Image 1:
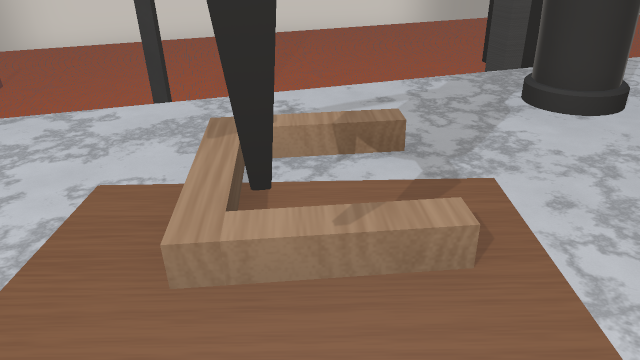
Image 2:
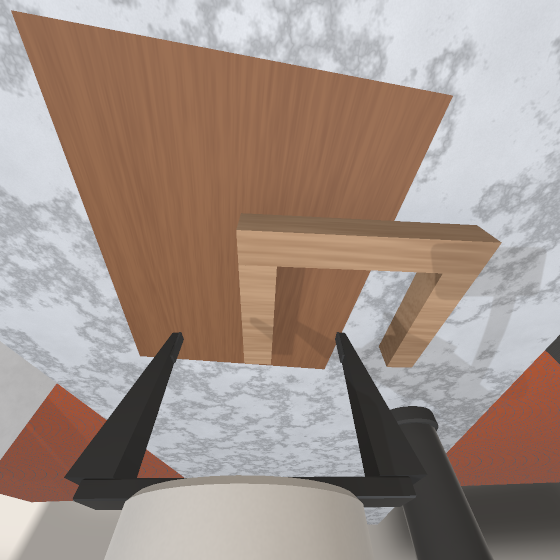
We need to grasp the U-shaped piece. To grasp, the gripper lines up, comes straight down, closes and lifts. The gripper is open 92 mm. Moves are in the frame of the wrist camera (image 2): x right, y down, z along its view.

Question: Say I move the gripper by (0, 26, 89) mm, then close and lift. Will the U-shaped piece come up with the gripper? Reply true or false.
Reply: true

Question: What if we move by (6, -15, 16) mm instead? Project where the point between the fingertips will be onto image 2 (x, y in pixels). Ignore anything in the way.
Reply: (271, 307)

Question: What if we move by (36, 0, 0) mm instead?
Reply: (319, 335)

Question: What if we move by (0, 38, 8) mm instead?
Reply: (260, 391)

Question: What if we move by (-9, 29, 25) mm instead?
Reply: (250, 368)
